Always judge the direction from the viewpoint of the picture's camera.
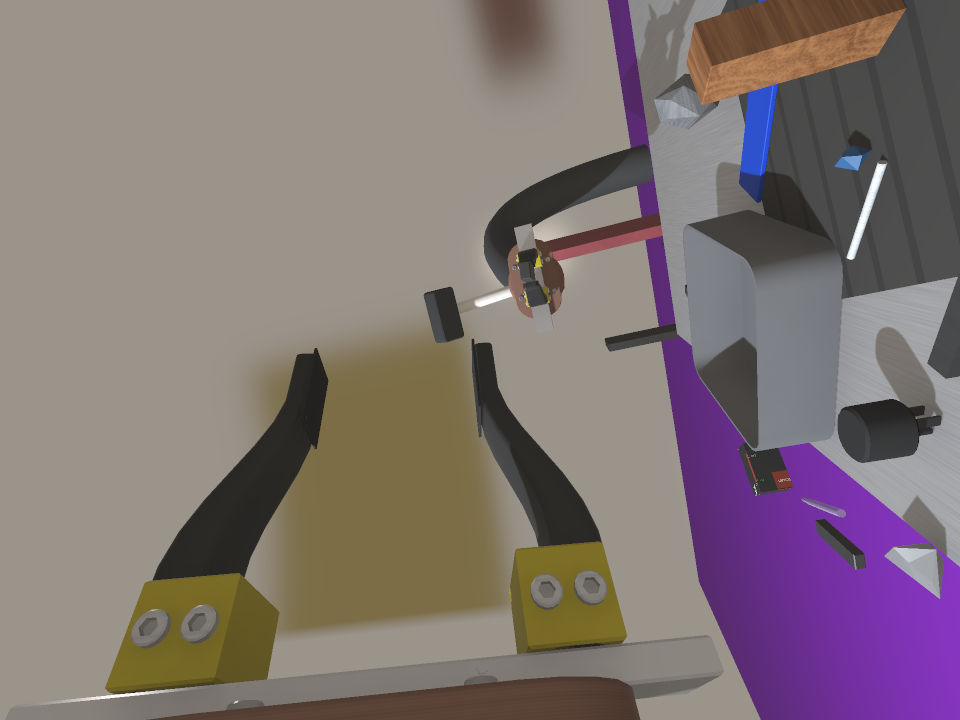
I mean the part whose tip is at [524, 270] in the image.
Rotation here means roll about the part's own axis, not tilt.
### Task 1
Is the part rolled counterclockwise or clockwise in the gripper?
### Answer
clockwise
